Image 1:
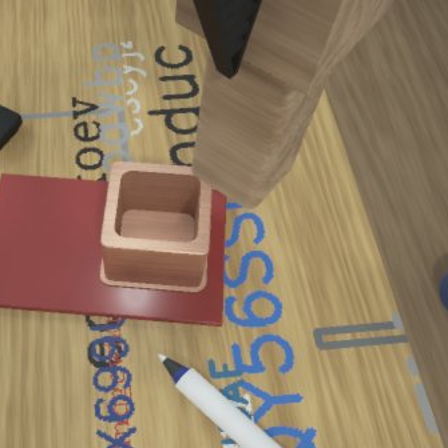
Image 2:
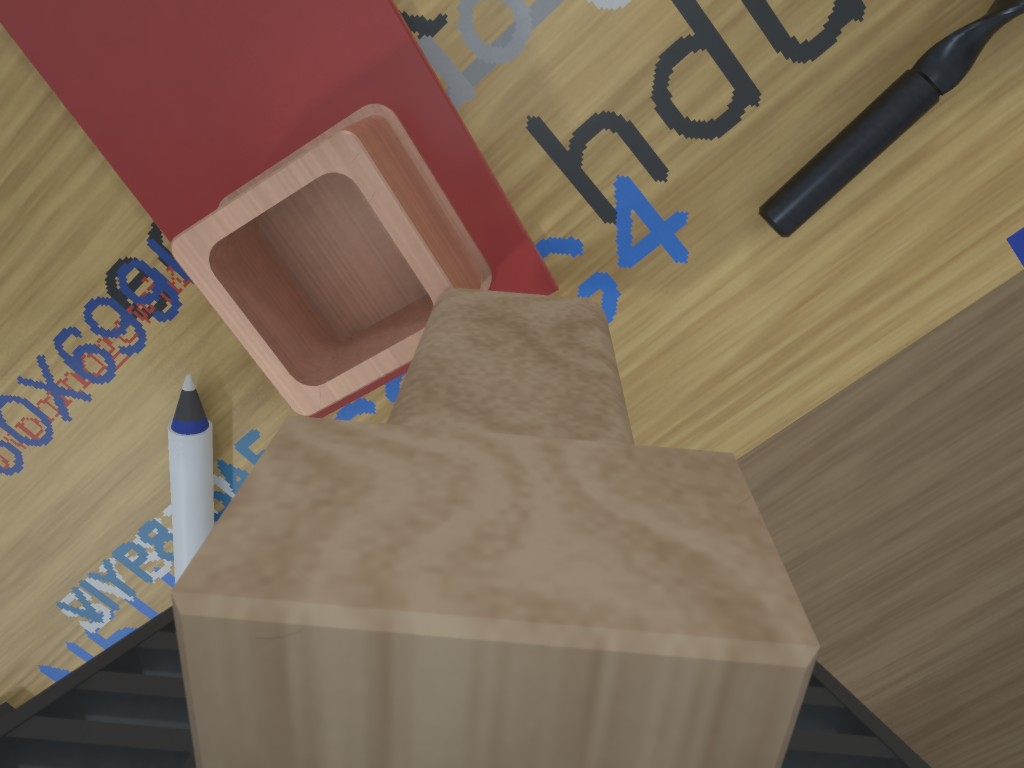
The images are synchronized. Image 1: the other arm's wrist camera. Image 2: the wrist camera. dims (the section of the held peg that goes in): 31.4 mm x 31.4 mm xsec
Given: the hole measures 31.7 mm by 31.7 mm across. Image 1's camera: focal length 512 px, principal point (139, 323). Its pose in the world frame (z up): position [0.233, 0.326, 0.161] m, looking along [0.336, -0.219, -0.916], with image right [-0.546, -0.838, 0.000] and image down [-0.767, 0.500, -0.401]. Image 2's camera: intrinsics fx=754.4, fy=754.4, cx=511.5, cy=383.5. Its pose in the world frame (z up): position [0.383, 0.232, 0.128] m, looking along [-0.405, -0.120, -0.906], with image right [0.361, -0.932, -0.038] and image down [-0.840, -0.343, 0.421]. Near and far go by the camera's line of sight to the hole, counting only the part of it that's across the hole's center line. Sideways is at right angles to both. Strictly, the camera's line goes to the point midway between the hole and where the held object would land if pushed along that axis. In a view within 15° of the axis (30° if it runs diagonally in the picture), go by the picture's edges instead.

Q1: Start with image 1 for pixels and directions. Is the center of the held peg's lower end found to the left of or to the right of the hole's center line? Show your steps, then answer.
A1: Tip at (242, 166), hole at (158, 205)
Gap along the axis ≈ 0.2 mm
Pushed straight in, it lands at (242, 167)
Its miss has a component of 76.0 px to the right
Scale that way ≈ 2.55 px/mm
Offset = 76.0 / 2.55 = 29.8 mm
Final answer: right
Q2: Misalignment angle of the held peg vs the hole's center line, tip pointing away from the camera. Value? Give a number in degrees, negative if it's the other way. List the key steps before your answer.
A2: If it were straight, the held peg would be seen about 42° from end-on
It's seen about 42° from end-on
Its rear end leans 42 - 42 = 0°
Final answer: 0
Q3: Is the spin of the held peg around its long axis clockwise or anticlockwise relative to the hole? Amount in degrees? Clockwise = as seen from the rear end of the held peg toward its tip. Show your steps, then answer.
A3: Across its tip, its midline runs from (210, 147) to (274, 187)
Matched to the hole, that would run from (202, 163) to (281, 169)
So it's rolled about 35° clockwise
Final answer: clockwise, 35 degrees
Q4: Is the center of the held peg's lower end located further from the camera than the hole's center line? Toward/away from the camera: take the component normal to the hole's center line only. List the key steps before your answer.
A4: Image 1: tip at (242, 166), hole at (158, 205)
Image 2: tip at (515, 373), hole at (322, 286)
Let g be the gap along the axis, d the offset away from image 1's camera, and s the offset to the right in image 1
s ≈ 29.8 mm
In image 1 it looks 16.6 mm out along the axis: 0.6 g + 0.8 d - 0.1 s = 16.6
In image 2 it looks -10.9 mm out along the axis: 0.4 g - 0.85 d + 0.33 s = -10.9
Solving: g = 0.1 mm, d = 24.4 mm
Final answer: yes
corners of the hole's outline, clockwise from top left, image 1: (121, 169), (201, 175), (197, 243), (112, 236)
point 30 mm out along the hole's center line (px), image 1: (161, 150)
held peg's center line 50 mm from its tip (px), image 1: (271, 57)
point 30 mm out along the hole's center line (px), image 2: (267, 349)
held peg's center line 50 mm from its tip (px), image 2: (502, 533)
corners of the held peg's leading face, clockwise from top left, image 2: (434, 286), (609, 300), (589, 452), (429, 439)
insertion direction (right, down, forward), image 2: [0.04, -0.42, 0.91]
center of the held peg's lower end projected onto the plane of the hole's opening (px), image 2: (515, 372)
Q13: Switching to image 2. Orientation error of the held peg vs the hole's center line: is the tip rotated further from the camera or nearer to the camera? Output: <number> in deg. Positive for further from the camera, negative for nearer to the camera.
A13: 0
